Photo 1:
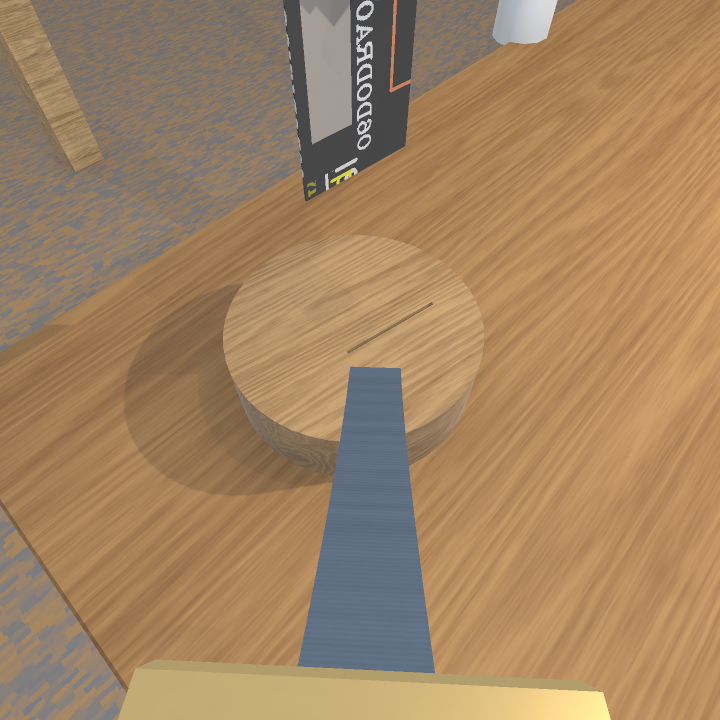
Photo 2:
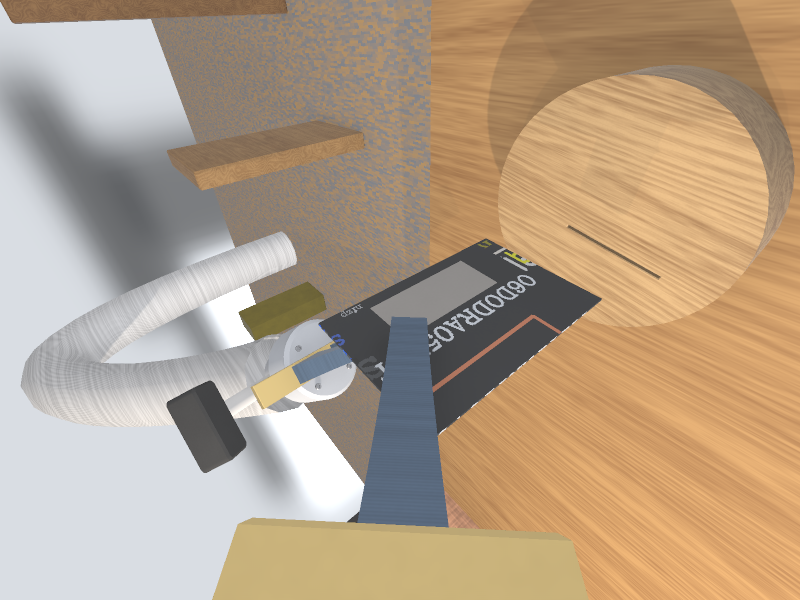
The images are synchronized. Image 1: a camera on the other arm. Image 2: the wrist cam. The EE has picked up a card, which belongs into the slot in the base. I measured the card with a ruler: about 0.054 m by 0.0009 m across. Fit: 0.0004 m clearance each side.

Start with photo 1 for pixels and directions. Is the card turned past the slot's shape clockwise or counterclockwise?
counterclockwise
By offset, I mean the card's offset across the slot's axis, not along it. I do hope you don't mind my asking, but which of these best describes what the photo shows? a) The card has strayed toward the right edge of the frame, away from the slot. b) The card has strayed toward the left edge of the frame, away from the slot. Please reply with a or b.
b
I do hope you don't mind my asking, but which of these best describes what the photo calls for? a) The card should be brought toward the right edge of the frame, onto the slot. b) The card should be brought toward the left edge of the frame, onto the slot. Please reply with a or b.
a
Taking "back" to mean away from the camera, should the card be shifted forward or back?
forward
